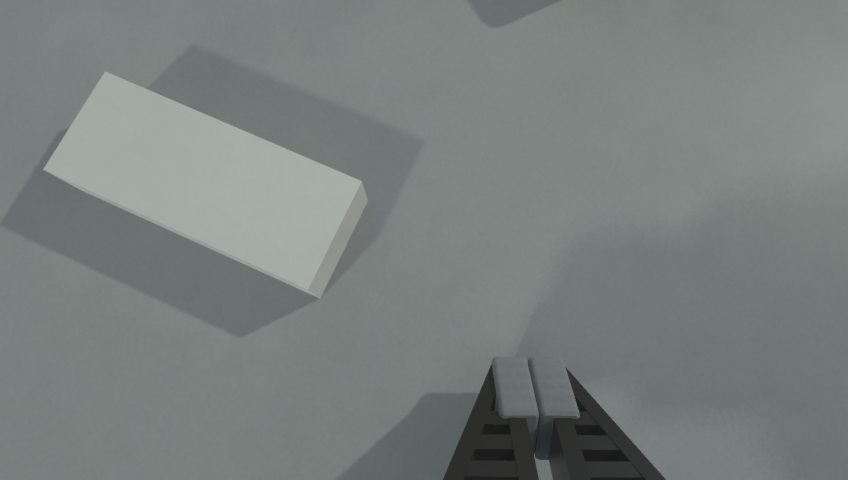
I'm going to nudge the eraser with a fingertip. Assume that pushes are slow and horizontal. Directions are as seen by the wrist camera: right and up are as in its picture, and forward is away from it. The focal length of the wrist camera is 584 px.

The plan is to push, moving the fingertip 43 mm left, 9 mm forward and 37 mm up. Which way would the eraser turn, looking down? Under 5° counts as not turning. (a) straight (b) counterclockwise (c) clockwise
b

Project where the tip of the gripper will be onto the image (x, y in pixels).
(305, 188)
